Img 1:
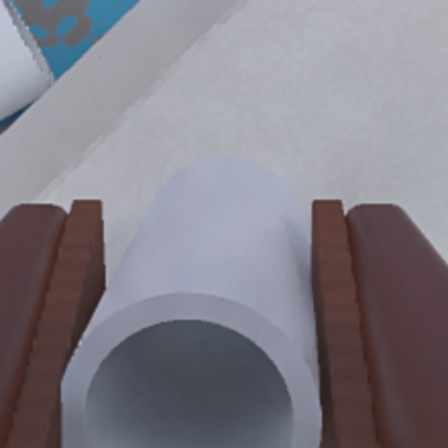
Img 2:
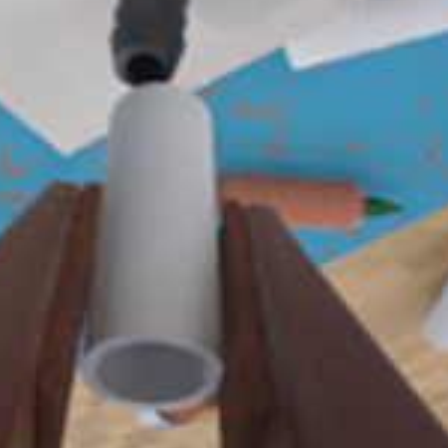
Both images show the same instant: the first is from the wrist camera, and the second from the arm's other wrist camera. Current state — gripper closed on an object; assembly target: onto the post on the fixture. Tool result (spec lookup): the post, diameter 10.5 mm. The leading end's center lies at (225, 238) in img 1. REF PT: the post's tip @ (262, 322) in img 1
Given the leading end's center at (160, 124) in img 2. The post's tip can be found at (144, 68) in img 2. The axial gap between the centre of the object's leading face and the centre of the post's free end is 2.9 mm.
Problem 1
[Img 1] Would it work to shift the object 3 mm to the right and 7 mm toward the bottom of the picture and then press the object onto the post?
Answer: Not yet. Swing the object's rear end 10.2° toward the top of the picture, pivoting on its leading end. Then make that move, and push it straight on.
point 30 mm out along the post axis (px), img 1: (268, 385)
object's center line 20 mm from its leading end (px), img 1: (211, 309)
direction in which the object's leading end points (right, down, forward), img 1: [0.03, -0.11, 0.99]
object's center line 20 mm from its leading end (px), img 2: (156, 230)
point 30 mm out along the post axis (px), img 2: (119, 264)
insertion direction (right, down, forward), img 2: [0.06, -0.72, 0.69]
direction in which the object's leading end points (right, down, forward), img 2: [0.00, -0.60, 0.80]
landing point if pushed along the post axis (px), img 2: (161, 109)
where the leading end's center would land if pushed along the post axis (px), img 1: (226, 236)
